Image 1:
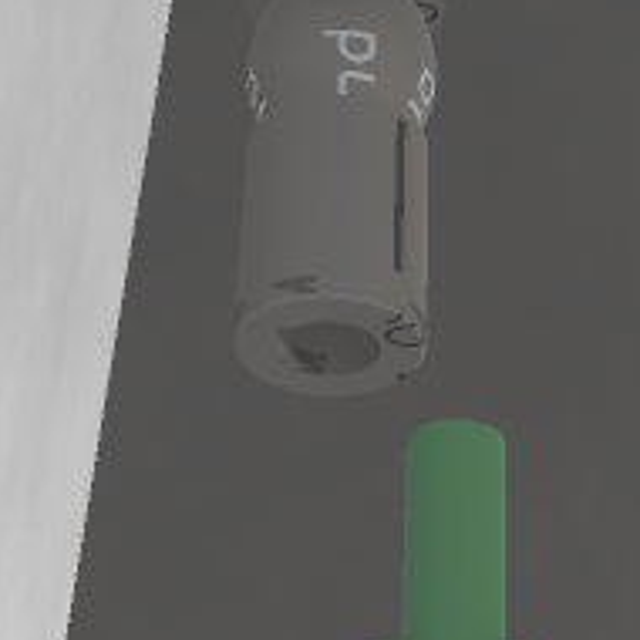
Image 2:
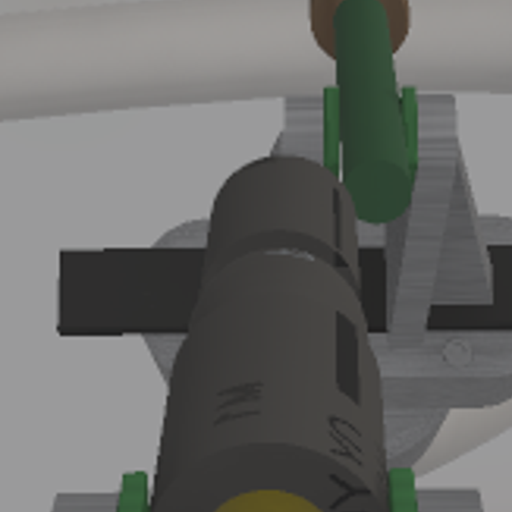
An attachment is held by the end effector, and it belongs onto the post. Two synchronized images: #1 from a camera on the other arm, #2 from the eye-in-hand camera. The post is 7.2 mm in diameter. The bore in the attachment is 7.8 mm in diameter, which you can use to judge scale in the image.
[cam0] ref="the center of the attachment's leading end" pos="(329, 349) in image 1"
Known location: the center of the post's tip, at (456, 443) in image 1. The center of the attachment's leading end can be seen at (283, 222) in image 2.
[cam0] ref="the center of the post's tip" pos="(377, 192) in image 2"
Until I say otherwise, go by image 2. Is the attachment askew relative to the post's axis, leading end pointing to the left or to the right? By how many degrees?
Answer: 1 degree right
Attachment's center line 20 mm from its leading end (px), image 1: (339, 139)
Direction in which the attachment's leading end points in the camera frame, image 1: [0.01, 0.79, -0.61]
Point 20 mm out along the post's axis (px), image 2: (385, 274)
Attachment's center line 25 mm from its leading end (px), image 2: (278, 334)
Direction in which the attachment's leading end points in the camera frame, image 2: [-0.01, -0.28, 0.96]
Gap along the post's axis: 8.1 mm
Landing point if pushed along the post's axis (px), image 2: (284, 190)
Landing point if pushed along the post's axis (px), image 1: (324, 444)
